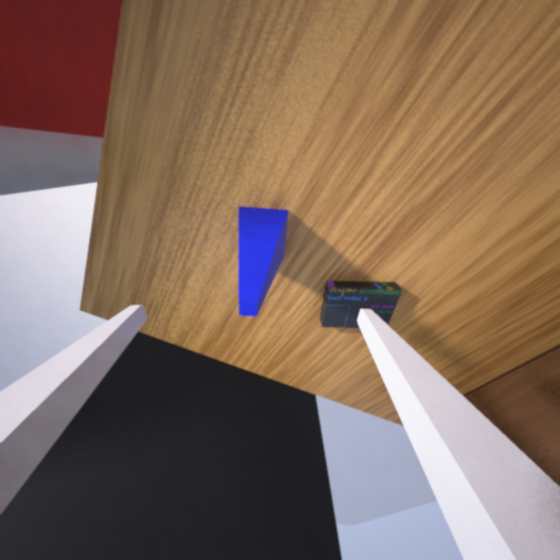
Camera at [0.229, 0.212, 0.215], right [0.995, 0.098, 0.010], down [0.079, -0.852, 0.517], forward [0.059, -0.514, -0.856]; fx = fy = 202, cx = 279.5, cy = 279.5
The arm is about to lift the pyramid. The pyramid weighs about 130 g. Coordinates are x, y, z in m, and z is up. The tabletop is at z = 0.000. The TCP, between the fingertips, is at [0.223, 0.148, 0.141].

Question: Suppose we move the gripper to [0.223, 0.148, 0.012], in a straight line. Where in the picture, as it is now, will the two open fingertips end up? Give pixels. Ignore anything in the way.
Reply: [216, 228] and [315, 231]

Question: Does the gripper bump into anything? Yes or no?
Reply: Yes

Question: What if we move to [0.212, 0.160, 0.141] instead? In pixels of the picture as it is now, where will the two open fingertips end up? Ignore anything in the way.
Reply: [112, 288] and [343, 292]

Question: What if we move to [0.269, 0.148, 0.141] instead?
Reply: [243, 317] and [448, 320]

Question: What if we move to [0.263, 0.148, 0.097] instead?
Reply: [243, 271] and [392, 274]

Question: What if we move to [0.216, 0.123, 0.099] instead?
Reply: [177, 298] and [318, 301]

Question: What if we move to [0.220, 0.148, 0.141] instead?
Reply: [138, 310] and [353, 313]

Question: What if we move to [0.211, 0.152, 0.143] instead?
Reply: [112, 305] and [336, 308]
